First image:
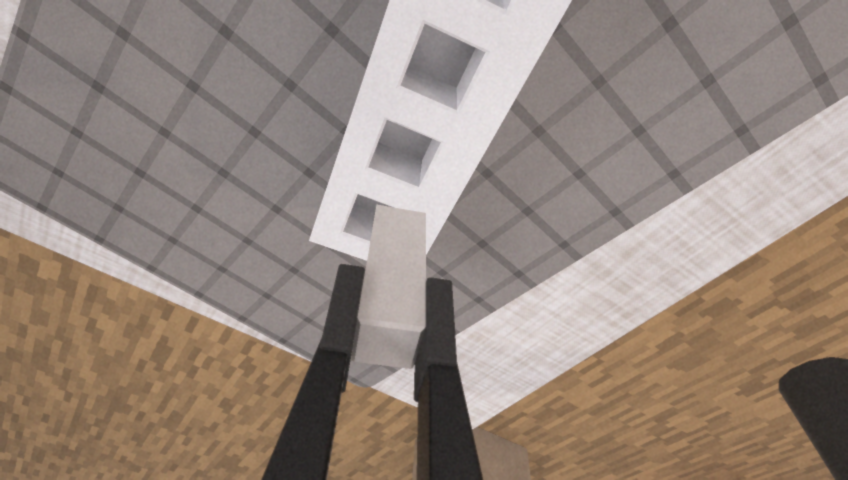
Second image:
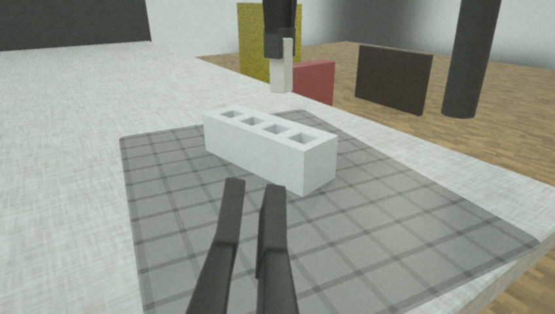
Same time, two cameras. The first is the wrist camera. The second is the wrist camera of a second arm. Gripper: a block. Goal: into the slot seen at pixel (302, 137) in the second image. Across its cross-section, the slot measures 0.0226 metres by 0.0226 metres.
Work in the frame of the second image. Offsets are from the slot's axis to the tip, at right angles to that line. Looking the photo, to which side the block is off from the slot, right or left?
Left

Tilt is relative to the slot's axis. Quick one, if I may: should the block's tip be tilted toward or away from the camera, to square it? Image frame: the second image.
Away

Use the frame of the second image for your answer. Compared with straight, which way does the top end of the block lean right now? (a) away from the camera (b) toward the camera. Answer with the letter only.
a

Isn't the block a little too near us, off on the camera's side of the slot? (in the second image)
No

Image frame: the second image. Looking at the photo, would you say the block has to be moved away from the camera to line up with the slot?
No

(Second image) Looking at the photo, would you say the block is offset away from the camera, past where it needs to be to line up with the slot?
Yes
